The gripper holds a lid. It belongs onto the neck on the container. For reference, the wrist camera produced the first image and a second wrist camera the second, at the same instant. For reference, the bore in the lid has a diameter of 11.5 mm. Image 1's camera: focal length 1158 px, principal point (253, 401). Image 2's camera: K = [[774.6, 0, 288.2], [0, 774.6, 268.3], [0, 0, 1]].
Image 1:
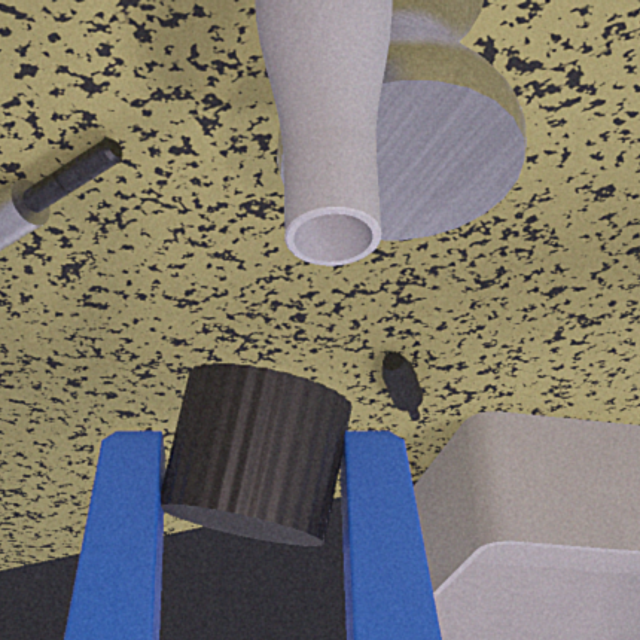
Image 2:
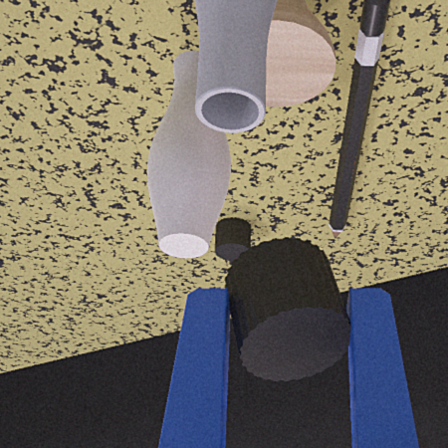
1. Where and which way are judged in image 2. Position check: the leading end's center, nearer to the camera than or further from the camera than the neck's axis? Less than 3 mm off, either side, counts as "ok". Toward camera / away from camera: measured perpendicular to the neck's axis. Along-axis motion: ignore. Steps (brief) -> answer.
Image 2: leading end at (277, 276), neck at (230, 111)
Image 1: leading end at (270, 390), neck at (333, 238)
Let g be the gap along the axis, d the offset away from image 2's camera, and s the offset to the right in image 2
s ≈ 7.9 mm
In image 2 it looks 23.9 mm out along the axis: 0.77 g + 0.64 d - 0.03 s = 23.9
In image 1 it looks 14.3 mm out along the axis: 0.8 g - 0.59 d - 0.08 s = 14.3
Solving: g = 24.6 mm, d = 8.1 mm
Answer: Further
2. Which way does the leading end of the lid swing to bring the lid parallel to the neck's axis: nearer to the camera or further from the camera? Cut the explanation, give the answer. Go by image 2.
Nearer
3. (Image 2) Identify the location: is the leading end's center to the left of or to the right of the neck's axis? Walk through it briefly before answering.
Leading end at (277, 276), neck at (230, 111)
Gap along the axis ≈ 24.6 mm
Pushed straight on, it lands at (278, 145)
Its miss has a component of 49.0 px to the right
Scale that way ≈ 6.22 px/mm
Offset = 49.0 / 6.22 = 7.9 mm
Answer: Right
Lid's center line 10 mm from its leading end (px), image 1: (248, 489)
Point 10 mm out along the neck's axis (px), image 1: (336, 312)
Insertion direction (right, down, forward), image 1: [0.00, -0.88, 0.48]
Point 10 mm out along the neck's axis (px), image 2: (227, 163)
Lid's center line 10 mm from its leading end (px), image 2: (291, 326)
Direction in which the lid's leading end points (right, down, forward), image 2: [-0.21, -0.71, 0.67]
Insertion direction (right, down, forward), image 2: [0.00, -0.88, 0.47]
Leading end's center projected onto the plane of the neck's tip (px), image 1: (268, 190)
